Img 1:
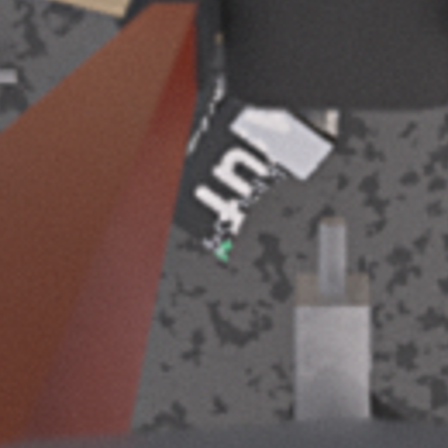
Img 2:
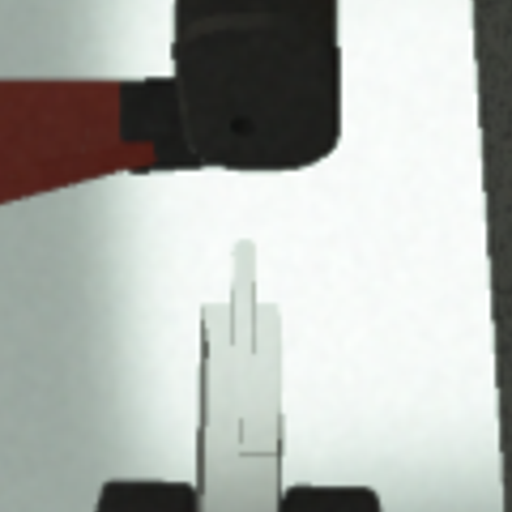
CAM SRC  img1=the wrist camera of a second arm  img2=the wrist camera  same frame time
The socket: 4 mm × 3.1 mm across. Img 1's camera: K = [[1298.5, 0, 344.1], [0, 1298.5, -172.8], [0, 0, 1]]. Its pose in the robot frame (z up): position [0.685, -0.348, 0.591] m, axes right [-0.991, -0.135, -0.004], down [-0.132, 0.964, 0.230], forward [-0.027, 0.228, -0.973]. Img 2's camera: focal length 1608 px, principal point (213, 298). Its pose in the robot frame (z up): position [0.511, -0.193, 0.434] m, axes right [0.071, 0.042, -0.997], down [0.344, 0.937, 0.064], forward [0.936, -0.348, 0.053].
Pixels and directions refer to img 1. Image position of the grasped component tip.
(333, 221)
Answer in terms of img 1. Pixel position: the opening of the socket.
(310, 92)
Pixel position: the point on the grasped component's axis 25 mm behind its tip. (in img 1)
(332, 397)
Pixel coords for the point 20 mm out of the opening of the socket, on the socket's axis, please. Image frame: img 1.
(311, 240)
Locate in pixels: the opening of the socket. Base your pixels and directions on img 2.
(243, 126)
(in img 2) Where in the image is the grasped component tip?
(244, 246)
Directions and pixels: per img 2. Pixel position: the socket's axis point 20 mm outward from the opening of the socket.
(239, 276)
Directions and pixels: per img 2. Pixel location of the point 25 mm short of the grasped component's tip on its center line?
(240, 457)
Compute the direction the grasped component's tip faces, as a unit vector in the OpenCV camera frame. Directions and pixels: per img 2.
[0.03, -0.89, 0.46]
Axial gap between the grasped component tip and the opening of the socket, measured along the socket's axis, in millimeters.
17.8 mm
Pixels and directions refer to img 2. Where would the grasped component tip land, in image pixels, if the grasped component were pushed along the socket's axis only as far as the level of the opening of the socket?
(247, 112)
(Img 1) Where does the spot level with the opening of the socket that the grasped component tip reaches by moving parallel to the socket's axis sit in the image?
(332, 90)
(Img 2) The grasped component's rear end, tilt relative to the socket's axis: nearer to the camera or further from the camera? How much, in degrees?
0°
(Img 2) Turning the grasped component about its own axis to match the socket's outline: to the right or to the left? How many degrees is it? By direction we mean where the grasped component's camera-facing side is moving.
Can't tell exactly from this view: probably between 14° left and 19° right. A closer look or another angle would help.
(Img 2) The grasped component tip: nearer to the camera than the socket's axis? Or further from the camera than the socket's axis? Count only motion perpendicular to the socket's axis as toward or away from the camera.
nearer
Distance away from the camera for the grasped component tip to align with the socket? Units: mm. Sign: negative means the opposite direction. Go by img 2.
2.9
